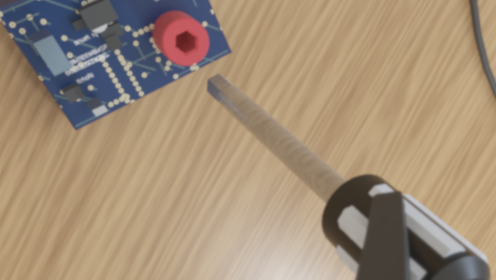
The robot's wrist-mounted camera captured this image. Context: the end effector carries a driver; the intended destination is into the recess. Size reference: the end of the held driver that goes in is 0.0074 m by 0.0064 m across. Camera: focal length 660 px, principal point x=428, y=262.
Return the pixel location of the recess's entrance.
x=186, y=42
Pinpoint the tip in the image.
x=216, y=84
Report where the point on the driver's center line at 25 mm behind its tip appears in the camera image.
x=252, y=117
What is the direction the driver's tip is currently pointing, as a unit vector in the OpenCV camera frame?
[-0.60, -0.52, 0.61]
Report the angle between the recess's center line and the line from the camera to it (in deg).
24 degrees
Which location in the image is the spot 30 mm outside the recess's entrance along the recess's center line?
x=220, y=70
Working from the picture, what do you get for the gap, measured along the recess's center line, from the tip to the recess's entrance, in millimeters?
36 mm
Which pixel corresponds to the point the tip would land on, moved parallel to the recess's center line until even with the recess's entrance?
x=176, y=50
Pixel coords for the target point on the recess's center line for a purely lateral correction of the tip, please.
x=227, y=76
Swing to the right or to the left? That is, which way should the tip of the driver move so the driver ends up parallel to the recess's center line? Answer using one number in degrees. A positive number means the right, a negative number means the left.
1
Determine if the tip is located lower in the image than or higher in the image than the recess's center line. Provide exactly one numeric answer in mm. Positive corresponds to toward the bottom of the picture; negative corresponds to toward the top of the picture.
2
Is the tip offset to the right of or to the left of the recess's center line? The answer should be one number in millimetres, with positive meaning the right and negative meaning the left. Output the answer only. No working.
-4
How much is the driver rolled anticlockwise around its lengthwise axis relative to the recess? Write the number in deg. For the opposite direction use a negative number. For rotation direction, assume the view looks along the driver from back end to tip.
0
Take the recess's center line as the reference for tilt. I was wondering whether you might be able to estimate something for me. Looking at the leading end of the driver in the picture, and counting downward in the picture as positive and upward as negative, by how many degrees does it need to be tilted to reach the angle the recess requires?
+2°
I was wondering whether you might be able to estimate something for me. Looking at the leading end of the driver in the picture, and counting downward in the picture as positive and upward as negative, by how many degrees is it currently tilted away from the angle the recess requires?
-2°
